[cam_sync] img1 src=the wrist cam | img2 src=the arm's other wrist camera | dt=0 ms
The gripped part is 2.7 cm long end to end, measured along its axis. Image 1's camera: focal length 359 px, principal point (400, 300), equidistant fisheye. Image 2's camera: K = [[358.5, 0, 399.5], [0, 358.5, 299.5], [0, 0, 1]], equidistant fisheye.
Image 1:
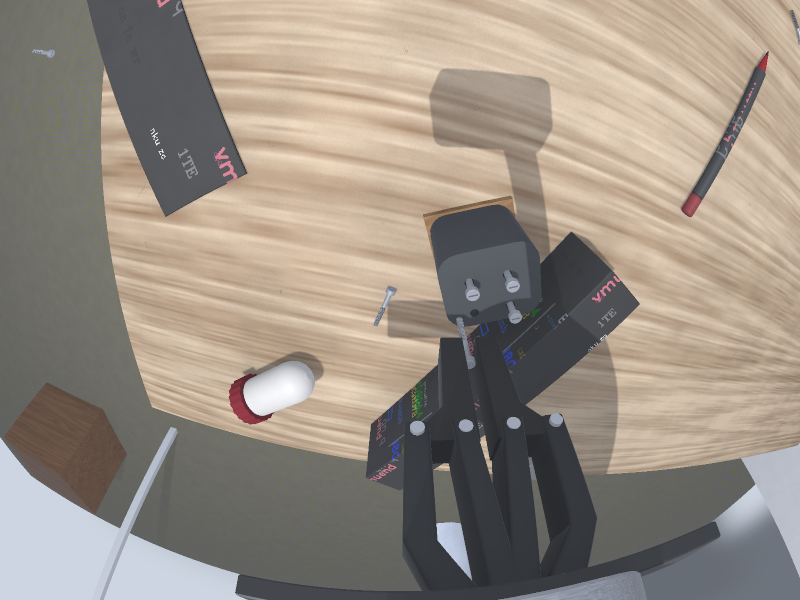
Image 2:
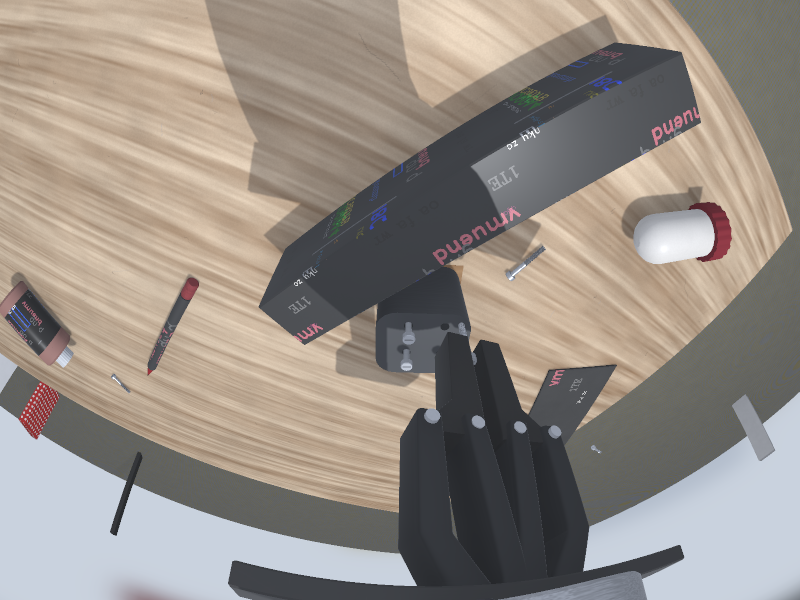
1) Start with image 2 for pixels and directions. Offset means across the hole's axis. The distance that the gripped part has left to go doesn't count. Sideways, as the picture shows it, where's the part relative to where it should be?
Too far right
